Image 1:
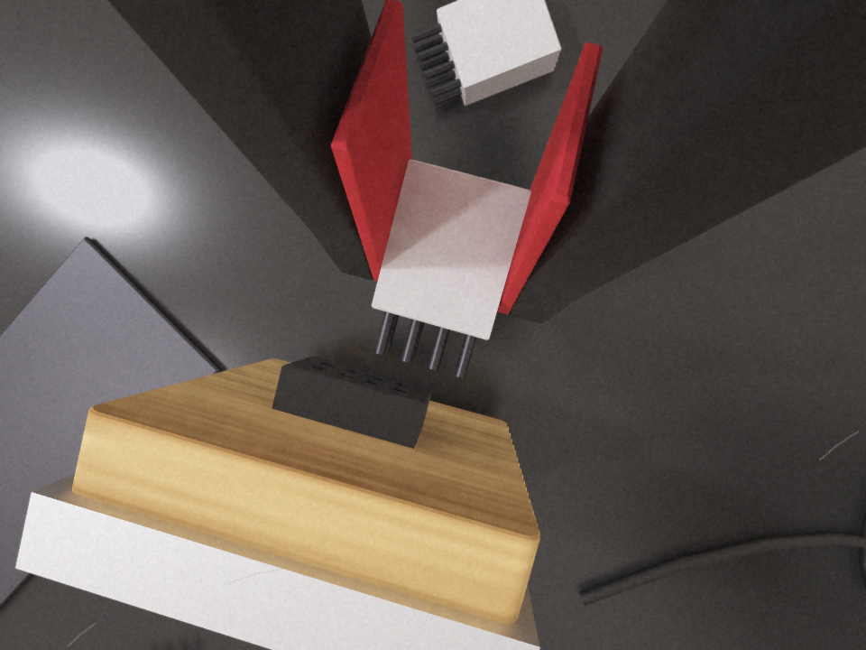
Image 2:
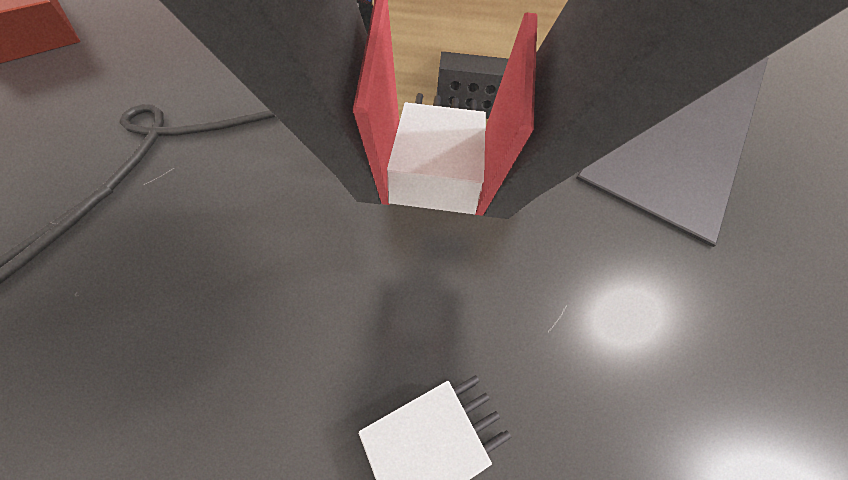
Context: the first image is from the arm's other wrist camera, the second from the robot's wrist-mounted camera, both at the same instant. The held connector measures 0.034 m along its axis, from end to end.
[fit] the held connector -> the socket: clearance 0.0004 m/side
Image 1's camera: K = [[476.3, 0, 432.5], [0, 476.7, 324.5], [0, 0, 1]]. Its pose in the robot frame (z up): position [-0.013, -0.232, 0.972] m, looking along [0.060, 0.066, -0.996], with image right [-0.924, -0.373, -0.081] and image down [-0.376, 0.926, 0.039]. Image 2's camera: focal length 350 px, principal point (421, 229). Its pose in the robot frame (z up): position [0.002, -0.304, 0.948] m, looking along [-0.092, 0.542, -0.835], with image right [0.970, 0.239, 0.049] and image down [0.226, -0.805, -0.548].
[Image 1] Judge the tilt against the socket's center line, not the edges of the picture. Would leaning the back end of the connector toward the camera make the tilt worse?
Yes
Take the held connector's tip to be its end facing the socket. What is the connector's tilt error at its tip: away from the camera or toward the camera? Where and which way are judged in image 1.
The tip is off by 4° away from the camera.
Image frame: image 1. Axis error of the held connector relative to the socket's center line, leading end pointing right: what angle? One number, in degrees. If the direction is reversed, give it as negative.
-1
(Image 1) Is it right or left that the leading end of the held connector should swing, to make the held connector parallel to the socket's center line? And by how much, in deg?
Right, 1°
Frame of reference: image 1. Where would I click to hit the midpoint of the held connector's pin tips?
(421, 362)
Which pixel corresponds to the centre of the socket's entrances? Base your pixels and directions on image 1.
(363, 376)
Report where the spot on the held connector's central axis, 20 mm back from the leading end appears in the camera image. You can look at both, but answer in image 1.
(449, 258)
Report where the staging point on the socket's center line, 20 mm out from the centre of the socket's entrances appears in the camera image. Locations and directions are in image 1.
(389, 273)
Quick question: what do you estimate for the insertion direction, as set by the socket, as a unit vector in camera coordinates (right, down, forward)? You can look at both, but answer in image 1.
[-0.25, 0.97, 0.06]
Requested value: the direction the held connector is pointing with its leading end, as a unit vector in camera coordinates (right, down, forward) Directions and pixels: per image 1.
[-0.26, 0.96, 0.12]
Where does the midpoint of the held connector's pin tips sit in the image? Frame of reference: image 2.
(445, 107)
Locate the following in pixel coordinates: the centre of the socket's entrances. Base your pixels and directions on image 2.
(480, 96)
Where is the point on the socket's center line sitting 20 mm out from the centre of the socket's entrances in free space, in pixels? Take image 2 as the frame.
(478, 143)
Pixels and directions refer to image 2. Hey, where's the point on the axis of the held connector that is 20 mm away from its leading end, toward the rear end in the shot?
(438, 153)
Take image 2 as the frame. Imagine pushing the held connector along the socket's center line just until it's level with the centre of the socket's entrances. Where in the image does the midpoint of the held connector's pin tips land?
(446, 95)
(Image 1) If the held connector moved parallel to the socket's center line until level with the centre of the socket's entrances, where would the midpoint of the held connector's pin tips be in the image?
(413, 389)
